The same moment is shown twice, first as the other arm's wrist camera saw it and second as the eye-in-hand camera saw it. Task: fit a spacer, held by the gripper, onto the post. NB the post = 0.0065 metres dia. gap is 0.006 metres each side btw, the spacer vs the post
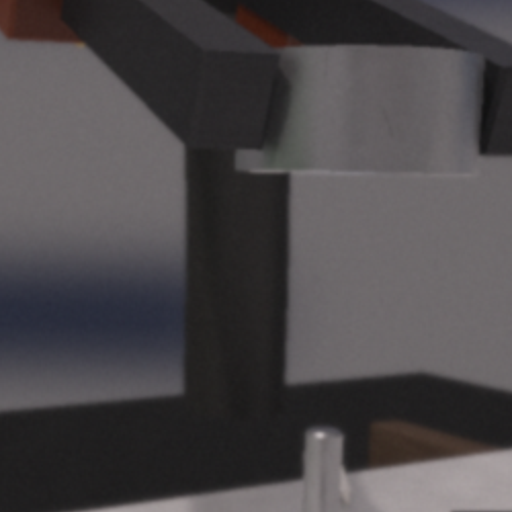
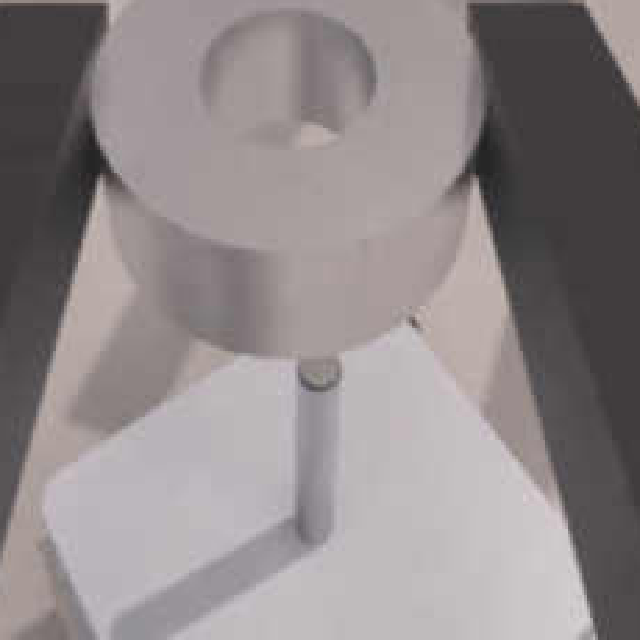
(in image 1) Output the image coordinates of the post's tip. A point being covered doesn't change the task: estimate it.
[324, 430]
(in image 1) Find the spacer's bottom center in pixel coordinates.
[354, 173]
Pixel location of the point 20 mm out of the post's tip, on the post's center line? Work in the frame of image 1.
[329, 317]
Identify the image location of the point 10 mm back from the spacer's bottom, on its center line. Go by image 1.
[356, 115]
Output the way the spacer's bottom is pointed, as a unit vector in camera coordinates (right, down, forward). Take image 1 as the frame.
[-0.02, 0.99, 0.13]
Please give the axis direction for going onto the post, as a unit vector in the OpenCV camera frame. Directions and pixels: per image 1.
[-0.02, 0.99, 0.13]
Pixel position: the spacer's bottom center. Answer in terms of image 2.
[287, 186]
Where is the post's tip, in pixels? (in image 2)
[319, 367]
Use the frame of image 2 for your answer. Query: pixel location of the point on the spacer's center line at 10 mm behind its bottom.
[287, 132]
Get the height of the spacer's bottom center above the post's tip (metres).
0.0448
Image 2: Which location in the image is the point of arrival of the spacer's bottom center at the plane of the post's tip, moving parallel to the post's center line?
[287, 377]
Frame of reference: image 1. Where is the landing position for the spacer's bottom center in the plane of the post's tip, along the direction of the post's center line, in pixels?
[342, 427]
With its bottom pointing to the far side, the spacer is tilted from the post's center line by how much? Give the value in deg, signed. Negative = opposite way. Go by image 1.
0
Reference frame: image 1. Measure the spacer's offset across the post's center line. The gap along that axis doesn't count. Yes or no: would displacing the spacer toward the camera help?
Yes
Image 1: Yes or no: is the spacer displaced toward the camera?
No
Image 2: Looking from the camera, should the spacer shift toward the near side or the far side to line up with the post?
Far side
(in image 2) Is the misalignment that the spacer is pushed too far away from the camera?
No
